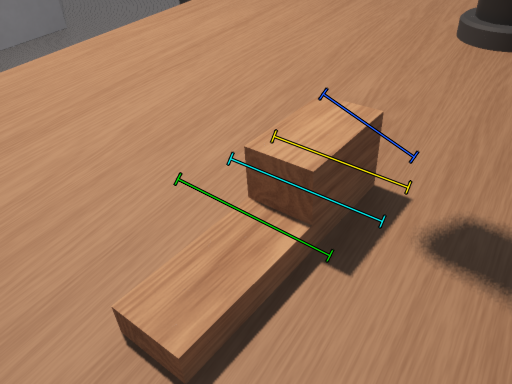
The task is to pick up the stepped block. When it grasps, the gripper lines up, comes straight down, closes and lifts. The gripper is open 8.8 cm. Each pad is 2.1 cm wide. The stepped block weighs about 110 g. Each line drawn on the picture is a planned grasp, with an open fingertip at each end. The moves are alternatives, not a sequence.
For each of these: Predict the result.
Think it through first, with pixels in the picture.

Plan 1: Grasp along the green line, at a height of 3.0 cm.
Open fingertips: (177, 179) and (329, 255)
Way in: clear.
Between the pads: nothing. They close 1.2 cm to the side of it.
Answer: The fingers miss it, and close on air.

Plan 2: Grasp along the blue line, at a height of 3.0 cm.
Open fingertips: (323, 94) and (414, 157)
Way in: clear.
The fingers overlap it by 1.6 cm from their tips.
They meet a corner or a slope.
That's too steep for friction to hold.
Answer: It slips out as the fingers close.
